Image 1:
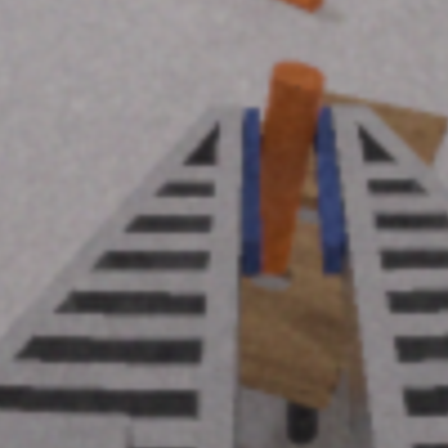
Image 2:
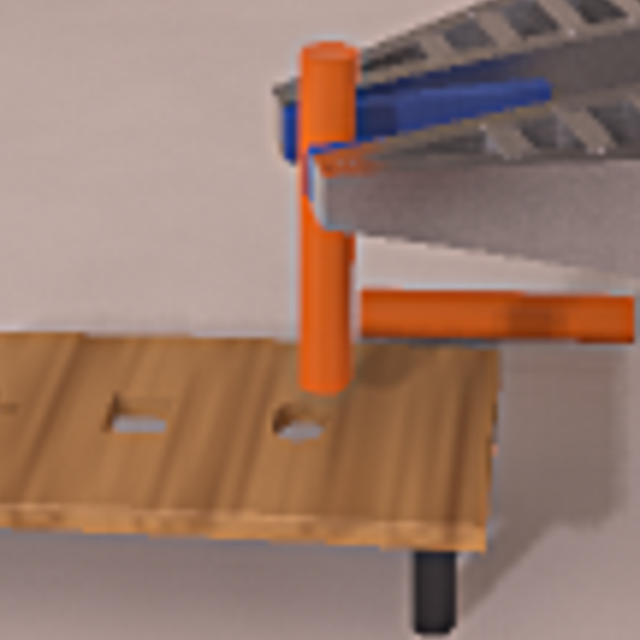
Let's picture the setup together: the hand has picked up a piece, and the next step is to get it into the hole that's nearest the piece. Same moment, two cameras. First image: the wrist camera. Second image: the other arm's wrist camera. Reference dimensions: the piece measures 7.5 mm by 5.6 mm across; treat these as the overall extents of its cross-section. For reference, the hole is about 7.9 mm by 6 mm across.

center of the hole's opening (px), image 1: (270, 275)
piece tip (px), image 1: (264, 261)
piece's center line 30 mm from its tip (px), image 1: (291, 112)
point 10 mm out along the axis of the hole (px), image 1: (270, 229)
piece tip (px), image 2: (325, 379)
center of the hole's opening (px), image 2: (300, 420)
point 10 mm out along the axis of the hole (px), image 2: (297, 343)
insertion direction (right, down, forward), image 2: [0.00, 0.70, 0.71]
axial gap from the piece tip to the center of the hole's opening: 5 mm
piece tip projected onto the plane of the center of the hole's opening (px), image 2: (326, 421)
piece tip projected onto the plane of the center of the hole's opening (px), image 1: (264, 286)
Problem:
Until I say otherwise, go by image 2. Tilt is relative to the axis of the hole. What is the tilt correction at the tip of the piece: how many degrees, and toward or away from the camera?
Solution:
8° away from the camera
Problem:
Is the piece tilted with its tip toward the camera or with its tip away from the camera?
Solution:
It's tilted 8° with its tip toward the camera.
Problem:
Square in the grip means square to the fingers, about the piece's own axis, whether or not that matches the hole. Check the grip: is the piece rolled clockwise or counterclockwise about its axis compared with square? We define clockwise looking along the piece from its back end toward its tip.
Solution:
clockwise
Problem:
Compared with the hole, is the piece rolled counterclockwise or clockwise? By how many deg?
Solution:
clockwise, 1 degree
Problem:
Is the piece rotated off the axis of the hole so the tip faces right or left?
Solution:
left
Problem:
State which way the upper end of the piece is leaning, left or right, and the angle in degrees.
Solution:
Right, 2 degrees
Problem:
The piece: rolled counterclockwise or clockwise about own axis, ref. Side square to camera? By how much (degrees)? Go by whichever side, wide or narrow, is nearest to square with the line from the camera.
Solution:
Can't tell exactly from this view: probably between 23 degrees clockwise and 14 degrees counterclockwise. I'd look again from closer, or from another side.
